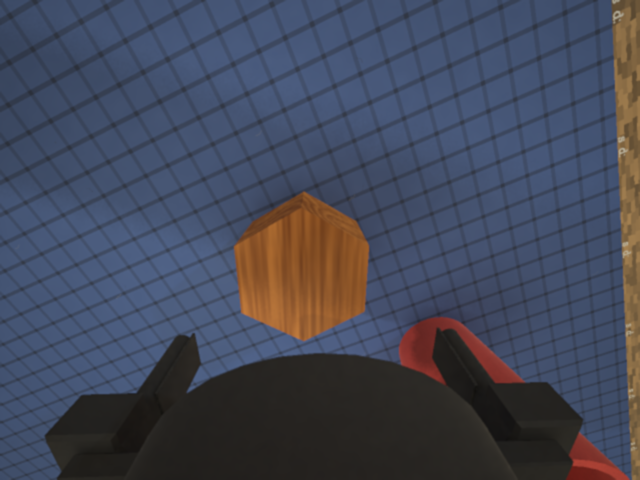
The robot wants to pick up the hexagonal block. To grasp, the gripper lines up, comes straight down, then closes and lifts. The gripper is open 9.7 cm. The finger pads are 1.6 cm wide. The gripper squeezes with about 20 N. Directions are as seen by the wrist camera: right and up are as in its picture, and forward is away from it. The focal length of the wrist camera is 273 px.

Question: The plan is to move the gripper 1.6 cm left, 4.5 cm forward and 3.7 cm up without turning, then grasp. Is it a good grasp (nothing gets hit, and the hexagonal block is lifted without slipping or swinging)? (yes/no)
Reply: yes
